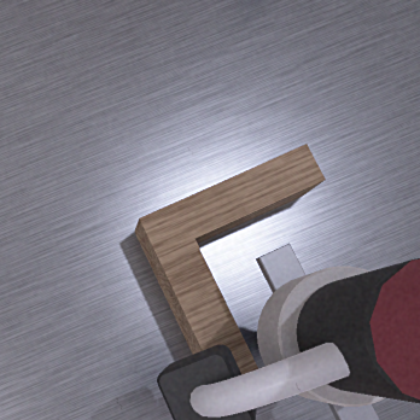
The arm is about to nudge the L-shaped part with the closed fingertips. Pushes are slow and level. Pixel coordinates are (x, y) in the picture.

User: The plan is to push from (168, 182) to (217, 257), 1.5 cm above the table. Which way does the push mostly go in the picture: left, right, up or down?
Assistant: down

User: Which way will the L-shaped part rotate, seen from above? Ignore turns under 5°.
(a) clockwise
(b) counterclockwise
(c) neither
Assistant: c
